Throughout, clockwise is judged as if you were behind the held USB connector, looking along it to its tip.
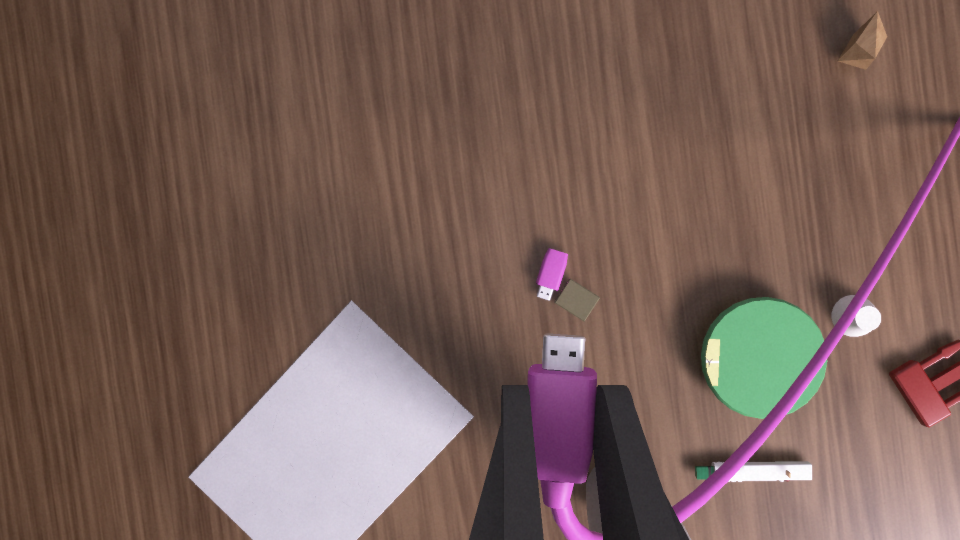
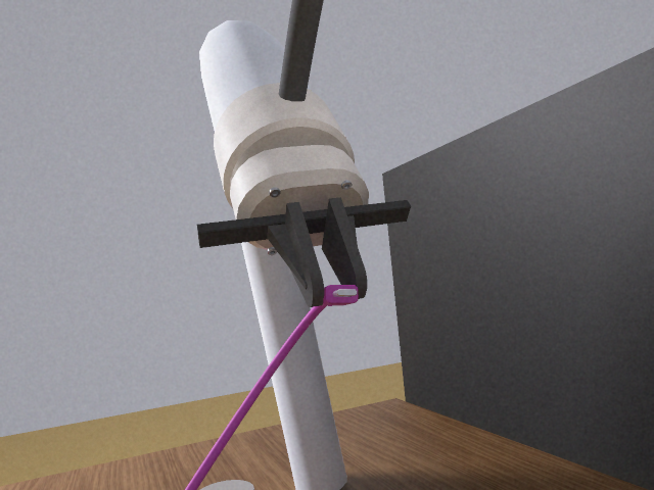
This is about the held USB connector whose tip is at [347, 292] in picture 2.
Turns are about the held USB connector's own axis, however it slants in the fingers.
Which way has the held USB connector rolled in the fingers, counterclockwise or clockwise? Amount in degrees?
9° counterclockwise
